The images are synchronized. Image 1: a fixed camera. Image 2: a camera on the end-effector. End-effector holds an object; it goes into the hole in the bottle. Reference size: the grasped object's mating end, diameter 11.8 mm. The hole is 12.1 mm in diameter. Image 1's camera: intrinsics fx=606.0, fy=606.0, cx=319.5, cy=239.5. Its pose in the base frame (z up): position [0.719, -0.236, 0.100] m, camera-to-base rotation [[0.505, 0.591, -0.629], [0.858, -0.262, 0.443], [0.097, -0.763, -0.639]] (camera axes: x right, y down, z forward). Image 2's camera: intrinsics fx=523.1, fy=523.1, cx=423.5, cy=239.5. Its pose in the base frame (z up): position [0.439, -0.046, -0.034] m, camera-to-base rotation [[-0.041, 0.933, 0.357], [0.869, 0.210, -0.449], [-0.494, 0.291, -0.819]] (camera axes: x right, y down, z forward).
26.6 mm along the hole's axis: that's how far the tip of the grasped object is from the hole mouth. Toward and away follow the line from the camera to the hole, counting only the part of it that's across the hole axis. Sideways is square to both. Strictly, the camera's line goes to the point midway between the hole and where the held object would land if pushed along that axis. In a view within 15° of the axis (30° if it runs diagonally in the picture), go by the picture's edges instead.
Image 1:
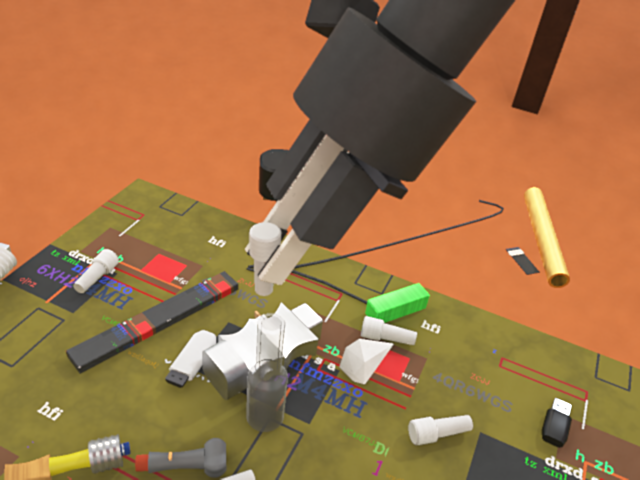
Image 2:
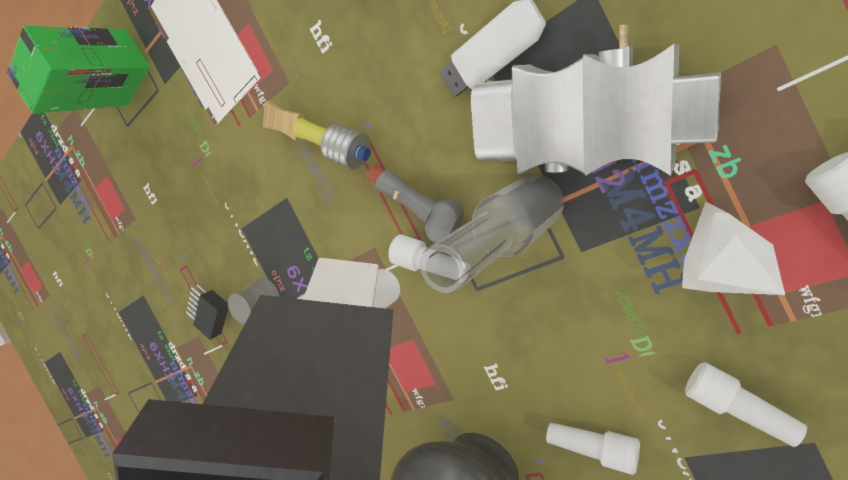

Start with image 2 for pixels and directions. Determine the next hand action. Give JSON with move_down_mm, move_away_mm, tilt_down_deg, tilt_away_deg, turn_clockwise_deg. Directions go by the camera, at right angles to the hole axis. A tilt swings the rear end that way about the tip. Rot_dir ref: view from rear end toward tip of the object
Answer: {"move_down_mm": 5.6, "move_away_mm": -0.6, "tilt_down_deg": 1, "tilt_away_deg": 1, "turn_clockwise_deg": 0}
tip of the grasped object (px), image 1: (263, 289)
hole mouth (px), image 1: (271, 323)
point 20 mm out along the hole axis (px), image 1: (273, 299)
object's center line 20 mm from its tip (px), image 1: (264, 263)
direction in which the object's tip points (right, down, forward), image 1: [-0.08, 0.77, 0.63]
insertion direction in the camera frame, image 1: [-0.10, 0.76, 0.64]
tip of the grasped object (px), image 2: (384, 286)
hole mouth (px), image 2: (441, 269)
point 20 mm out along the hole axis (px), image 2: (409, 293)
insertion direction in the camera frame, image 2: [0.49, -0.29, 0.82]
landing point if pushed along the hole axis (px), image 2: (430, 256)
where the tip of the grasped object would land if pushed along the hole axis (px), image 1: (262, 321)
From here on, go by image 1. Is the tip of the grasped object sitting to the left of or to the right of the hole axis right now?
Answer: left
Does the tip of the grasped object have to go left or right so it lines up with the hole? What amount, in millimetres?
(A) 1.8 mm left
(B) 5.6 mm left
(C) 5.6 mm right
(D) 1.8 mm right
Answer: C
